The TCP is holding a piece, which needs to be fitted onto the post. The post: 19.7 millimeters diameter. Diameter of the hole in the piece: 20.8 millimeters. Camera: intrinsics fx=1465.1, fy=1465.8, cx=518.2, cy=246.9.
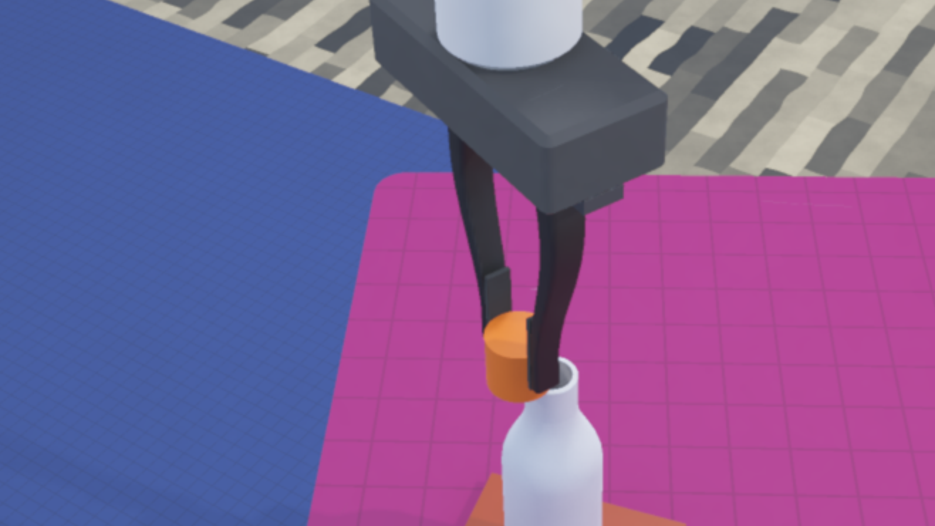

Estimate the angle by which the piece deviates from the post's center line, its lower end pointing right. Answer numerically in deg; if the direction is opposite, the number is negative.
0
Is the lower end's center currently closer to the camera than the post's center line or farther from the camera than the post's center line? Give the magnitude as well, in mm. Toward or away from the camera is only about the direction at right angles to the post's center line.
Closer, 8.8 mm
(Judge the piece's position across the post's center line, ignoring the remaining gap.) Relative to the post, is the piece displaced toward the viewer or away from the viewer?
Toward the viewer
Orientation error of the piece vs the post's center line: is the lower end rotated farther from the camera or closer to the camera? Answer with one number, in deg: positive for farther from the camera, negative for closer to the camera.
0
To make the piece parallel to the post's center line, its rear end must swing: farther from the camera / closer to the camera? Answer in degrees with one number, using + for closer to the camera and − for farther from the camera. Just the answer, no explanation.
0
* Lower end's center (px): (519, 379)
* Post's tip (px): (551, 374)
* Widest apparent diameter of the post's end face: 54 px
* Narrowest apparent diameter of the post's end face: 38 px
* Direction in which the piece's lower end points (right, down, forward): [0.02, 0.77, 0.64]
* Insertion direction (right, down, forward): [0.02, 0.77, 0.64]
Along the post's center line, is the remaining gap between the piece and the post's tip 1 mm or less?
No
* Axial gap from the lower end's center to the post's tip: 6.5 mm
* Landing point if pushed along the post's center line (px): (520, 392)
